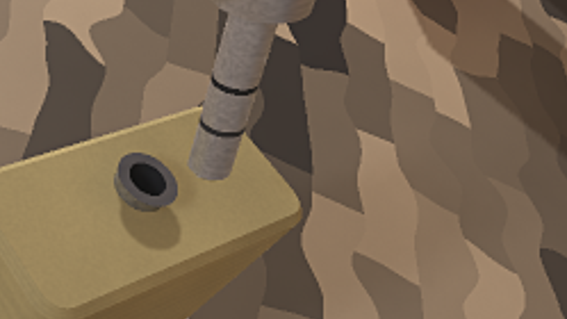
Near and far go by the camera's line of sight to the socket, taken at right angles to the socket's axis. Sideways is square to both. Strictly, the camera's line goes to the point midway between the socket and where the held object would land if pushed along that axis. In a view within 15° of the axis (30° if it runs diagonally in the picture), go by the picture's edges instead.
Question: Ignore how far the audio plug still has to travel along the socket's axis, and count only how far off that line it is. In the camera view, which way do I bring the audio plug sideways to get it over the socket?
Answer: To the left
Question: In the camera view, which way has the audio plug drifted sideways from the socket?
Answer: To the right
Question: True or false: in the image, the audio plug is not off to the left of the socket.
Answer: True
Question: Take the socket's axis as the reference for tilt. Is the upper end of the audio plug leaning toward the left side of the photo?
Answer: Yes
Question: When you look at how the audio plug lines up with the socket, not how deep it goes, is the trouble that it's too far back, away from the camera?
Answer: No
